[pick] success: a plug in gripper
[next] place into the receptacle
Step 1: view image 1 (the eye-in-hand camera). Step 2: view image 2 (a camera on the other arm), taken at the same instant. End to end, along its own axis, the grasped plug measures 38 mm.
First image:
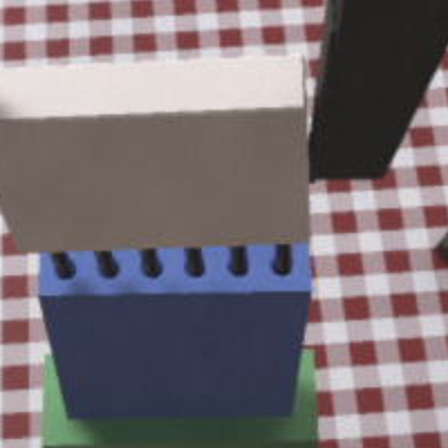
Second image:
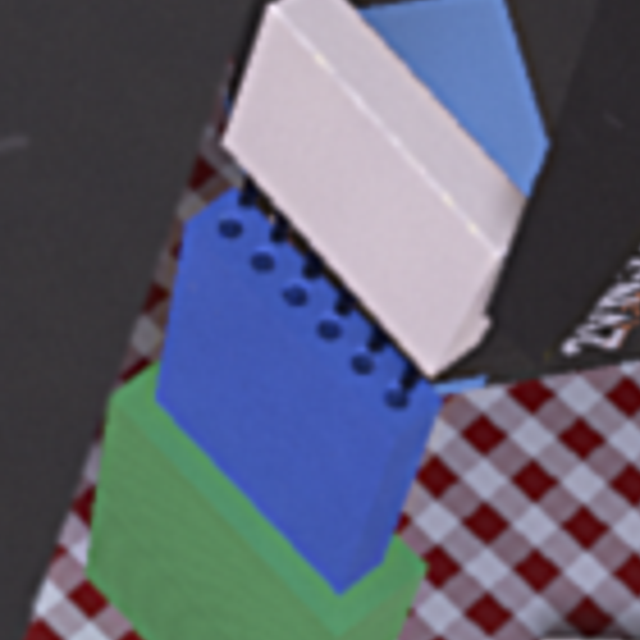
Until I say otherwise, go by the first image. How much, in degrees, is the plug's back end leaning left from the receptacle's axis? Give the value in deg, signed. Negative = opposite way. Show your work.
Lower end at x=174, y=268
30 mm back along its center line: x=144, y=134
If it were straight, that would be at x=169, y=132
The difference has a component of 24.8 px left
At about 10.32 px/mm, that's 24.8 / 10.32 = 2.4 mm
Its back end leans asin(2.4 / 30) = 5° that way, so its lower end points right
=> 5

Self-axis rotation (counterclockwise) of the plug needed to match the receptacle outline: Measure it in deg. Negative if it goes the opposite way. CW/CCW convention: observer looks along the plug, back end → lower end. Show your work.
Across its lower end, its midline runs from x=59, y=272 to x=290, y=264
Matched to the receptacle, that would run from x=59, y=274 to x=290, y=262
So it's rolled about 1° clockwise
=> 1

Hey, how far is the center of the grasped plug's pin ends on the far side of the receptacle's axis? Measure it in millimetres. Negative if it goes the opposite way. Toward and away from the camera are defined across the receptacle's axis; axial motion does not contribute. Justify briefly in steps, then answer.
The first image: lower end at x=174, y=268, receptacle at x=174, y=267
The second image: lower end at x=326, y=290, receptacle at x=313, y=310
Let g be the gap along the axis, d the offset away from the first image's camera, and s the offset to the right in the first image
s ≈ -0.1 mm
In the first image it looks -0.1 mm out along the axis: 0.44 g + 0.9 d = -0.1
In the second image it looks 2.2 mm out along the axis: 0.48 g - 0.73 d + 0.48 s = 2.2
Solving: g = 2.6 mm, d = -1.4 mm
=> -1.4
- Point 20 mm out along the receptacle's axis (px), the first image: x=171, y=183
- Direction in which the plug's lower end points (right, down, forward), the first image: [0.08, 0.52, 0.85]
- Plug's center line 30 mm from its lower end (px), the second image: x=388, y=153
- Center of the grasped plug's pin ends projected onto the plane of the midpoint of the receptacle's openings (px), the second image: x=323, y=302
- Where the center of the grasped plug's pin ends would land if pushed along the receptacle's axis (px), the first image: x=174, y=278
